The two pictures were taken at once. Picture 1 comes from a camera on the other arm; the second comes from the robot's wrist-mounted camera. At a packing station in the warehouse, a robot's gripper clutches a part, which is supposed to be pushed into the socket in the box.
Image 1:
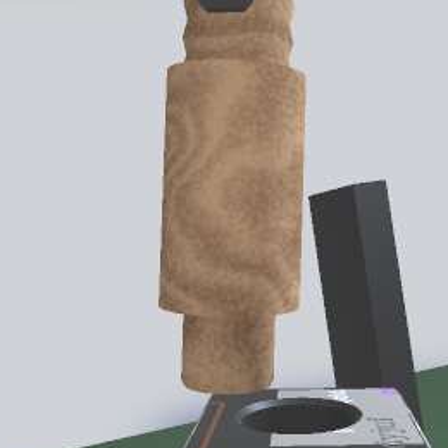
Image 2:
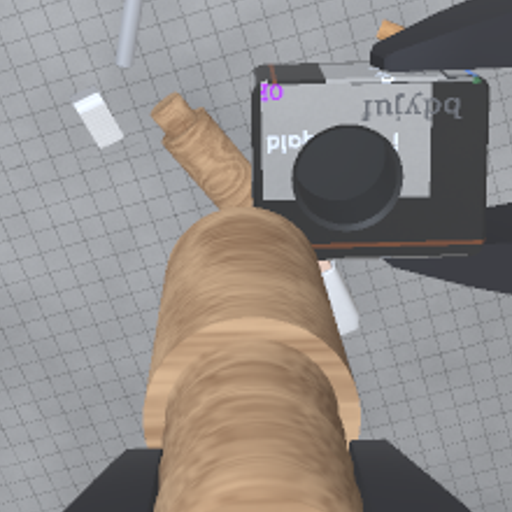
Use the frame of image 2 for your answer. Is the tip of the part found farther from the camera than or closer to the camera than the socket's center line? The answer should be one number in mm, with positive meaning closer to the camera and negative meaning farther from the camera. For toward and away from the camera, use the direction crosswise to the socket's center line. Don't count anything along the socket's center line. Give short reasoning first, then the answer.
Image 2: tip at (241, 252), socket at (347, 178)
Image 1: tip at (227, 382), socket at (298, 414)
Let g be the gap along the axis, d the offset away from image 2's camera, and s the offset to the right in image 2
s ≈ -21.0 mm
In image 2 it looks 5.4 mm out along the axis: 0.33 g + 0.93 d + 0.19 s = 5.4
In image 1 it looks 5.7 mm out along the axis: 0.96 g - 0.04 d - 0.27 s = 5.7
Solving: g = 0.4 mm, d = 9.9 mm
Answer: -9.9
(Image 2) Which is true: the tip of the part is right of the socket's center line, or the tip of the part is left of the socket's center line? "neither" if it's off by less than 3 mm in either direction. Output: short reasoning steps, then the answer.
Tip at (241, 252), socket at (347, 178)
Gap along the axis ≈ 0.5 mm
Pushed straight in, it lands at (241, 251)
Its miss has a component of 118.0 px left
Scale that way ≈ 5.61 px/mm
Offset = 118.0 / 5.61 = 21.0 mm
Answer: Left
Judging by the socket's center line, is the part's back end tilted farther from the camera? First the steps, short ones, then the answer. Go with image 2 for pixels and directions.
If it were straight, the part would be seen about 22° from end-on
It's seen about 20° from end-on
Its back end leans 22 - 20 = 2° closer to the camera, so its tip points farther from the camera
Answer: No
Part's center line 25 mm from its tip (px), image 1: (231, 246)
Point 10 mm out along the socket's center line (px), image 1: (297, 349)
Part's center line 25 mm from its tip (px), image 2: (244, 309)
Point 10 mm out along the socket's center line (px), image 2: (354, 196)
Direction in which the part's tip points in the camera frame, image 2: [-0.01, -0.17, 0.98]
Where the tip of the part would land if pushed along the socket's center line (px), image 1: (227, 385)
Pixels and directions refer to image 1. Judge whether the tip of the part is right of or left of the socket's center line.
Left
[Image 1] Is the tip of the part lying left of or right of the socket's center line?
Left
